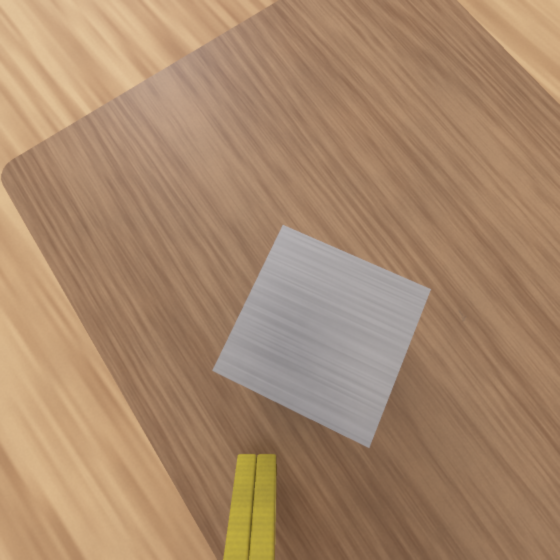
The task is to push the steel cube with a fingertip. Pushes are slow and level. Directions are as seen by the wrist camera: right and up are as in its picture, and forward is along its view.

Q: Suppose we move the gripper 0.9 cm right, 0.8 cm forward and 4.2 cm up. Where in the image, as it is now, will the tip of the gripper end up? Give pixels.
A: (285, 328)

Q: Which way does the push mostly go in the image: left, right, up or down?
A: up

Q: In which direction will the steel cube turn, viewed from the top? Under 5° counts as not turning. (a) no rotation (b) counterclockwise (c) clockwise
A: c
